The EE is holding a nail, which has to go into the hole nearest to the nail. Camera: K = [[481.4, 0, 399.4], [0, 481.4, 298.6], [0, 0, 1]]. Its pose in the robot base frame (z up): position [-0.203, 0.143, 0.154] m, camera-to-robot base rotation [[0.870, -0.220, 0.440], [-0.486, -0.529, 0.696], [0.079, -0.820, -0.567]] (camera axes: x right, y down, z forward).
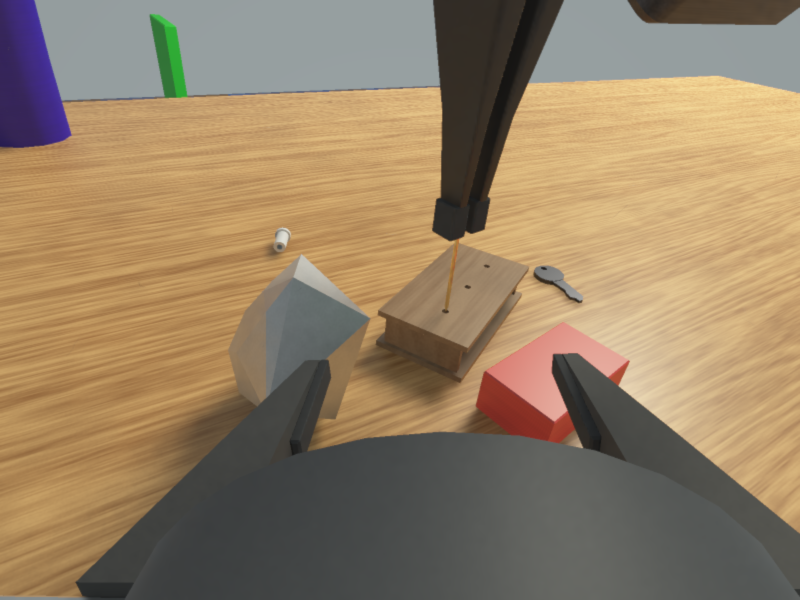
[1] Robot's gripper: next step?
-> It's lined up and straight, so slide it straight in.
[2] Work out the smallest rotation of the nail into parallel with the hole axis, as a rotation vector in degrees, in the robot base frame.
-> [0, 0, 0]
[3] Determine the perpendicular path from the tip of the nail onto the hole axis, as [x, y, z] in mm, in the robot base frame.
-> [0.0, 0.2, 0.0]
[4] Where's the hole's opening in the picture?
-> (445, 311)
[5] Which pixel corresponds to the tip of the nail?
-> (445, 311)
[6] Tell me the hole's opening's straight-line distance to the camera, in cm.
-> 22.9 cm
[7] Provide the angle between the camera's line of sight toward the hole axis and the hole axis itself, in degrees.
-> 54.7°
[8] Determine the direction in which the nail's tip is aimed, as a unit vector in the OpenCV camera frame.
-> [-0.07, 0.82, 0.57]
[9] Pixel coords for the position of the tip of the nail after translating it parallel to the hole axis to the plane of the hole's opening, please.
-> (445, 311)
